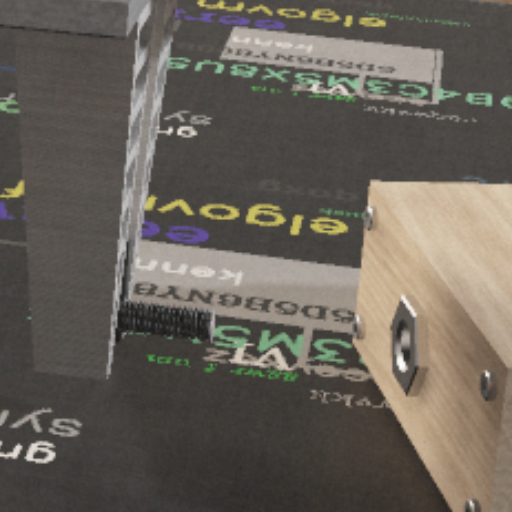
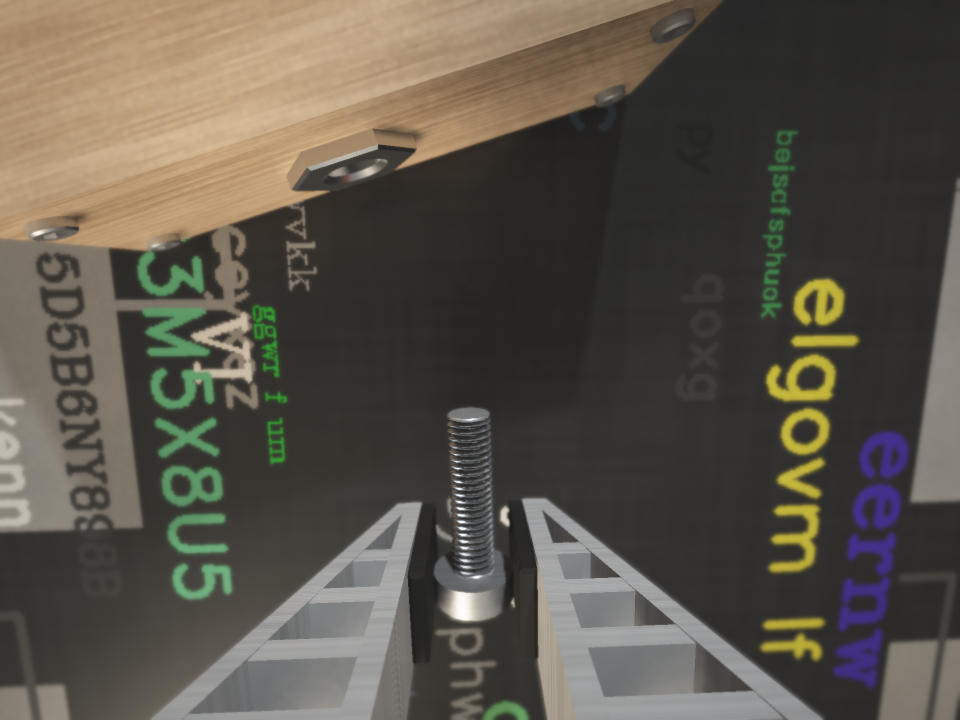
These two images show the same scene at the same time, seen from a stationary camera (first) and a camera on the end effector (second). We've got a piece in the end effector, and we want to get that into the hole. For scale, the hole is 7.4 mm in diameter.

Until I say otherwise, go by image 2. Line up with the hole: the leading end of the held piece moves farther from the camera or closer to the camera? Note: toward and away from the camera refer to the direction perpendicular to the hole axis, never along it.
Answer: Farther
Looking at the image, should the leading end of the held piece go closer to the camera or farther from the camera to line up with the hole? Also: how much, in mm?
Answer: Farther, 5.3 mm
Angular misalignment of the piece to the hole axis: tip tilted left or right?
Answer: Right
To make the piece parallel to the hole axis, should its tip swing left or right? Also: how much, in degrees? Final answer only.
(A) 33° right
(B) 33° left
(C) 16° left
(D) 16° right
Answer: C
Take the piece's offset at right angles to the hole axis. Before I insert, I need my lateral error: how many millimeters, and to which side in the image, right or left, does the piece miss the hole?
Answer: 3.8 mm, right
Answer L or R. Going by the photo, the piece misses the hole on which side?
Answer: R
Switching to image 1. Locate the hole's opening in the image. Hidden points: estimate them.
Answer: (402, 345)
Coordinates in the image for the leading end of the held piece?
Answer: (213, 326)
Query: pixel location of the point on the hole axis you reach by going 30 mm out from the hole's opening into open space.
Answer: (234, 343)
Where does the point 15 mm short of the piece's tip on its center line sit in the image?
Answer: (126, 316)
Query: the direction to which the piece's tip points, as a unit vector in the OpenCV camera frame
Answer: [0.99, 0.10, -0.14]
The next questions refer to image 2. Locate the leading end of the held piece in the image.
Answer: (468, 413)
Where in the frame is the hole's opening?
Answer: (355, 172)
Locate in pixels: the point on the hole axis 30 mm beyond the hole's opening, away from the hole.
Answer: (428, 381)
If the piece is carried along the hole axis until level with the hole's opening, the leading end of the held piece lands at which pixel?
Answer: (380, 153)
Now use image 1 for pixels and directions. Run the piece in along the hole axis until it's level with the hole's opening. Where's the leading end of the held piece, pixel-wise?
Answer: (412, 328)
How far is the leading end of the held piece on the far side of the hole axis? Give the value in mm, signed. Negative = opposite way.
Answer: -5.8
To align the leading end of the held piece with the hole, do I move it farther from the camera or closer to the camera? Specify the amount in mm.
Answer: Farther, 5.8 mm
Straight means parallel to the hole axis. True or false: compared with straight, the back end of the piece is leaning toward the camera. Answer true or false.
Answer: false
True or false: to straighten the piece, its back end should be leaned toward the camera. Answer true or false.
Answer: true
